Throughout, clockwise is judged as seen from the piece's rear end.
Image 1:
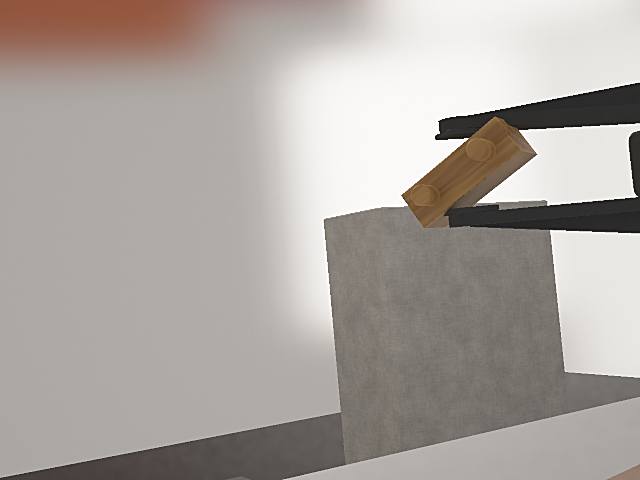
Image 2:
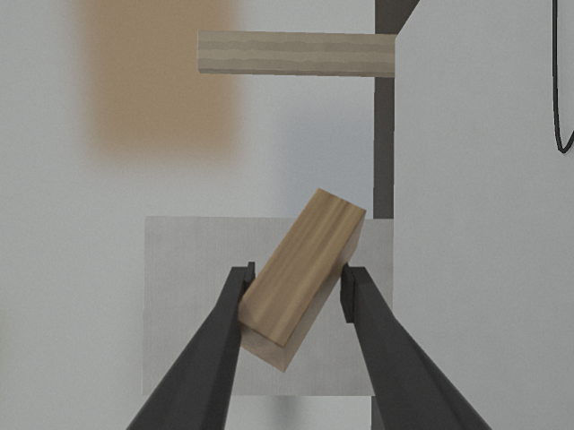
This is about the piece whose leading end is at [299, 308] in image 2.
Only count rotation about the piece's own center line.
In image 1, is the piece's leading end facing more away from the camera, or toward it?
toward
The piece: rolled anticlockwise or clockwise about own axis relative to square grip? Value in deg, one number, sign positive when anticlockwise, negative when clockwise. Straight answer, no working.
-31
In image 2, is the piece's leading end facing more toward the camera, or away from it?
away
